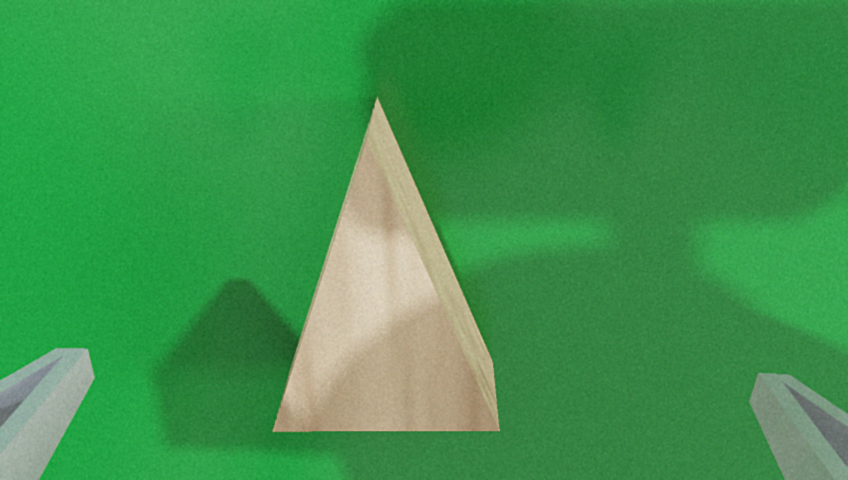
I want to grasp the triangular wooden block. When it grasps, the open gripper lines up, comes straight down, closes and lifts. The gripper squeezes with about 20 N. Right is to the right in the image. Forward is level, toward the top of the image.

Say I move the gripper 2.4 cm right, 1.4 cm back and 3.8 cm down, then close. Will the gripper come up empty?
Yes

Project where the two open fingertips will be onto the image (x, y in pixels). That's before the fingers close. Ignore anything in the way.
(337, 290) and (789, 307)

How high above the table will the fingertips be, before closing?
0.2 cm
